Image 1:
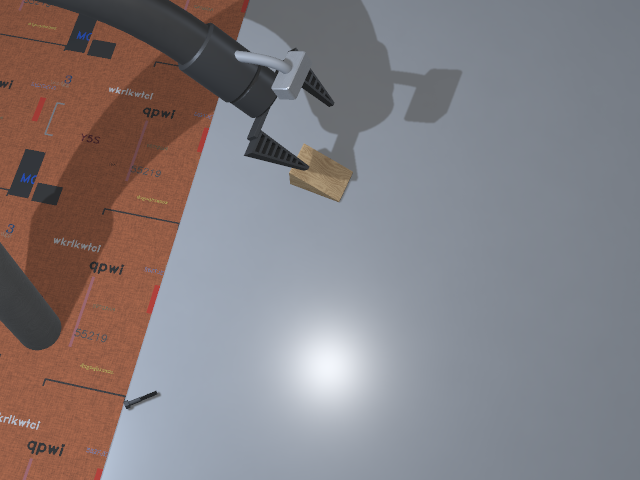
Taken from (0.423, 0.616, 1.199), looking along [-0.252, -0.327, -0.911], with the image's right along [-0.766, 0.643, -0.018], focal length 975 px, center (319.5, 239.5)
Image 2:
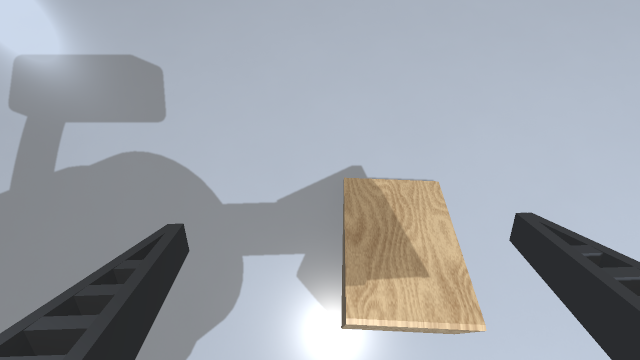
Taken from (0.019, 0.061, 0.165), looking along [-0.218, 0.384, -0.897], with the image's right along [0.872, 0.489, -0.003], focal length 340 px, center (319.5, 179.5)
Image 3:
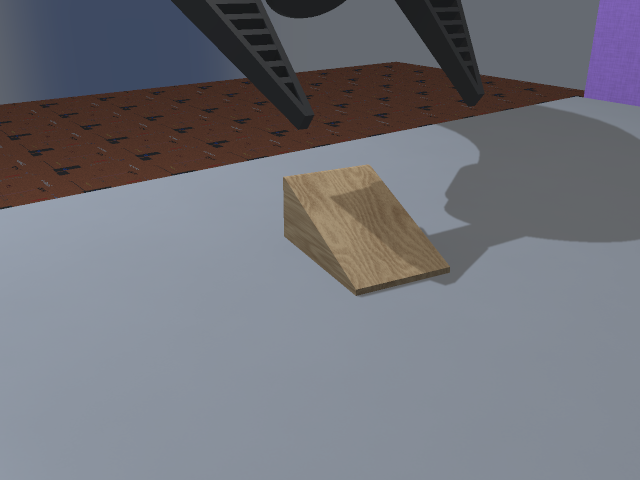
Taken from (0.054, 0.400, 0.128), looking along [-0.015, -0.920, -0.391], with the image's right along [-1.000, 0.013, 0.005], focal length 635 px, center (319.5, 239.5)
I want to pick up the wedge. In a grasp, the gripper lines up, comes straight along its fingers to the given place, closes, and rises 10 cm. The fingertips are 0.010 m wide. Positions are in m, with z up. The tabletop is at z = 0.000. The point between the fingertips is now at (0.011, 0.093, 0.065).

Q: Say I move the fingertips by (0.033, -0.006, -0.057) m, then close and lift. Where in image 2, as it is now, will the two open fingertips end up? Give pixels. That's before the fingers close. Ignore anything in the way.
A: (287, 324) and (518, 316)

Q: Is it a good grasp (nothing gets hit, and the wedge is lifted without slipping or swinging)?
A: Yes

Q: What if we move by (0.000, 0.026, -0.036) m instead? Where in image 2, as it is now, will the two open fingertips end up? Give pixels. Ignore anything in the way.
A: (255, 210) and (486, 202)

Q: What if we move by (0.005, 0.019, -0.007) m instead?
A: (240, 203) and (529, 193)

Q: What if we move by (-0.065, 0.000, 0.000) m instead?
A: (37, 147) and (325, 139)

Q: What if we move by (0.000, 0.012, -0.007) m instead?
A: (216, 213) and (510, 204)

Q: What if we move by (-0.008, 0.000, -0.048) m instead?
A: (212, 261) and (439, 253)

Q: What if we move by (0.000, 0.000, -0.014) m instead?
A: (201, 249) and (492, 239)
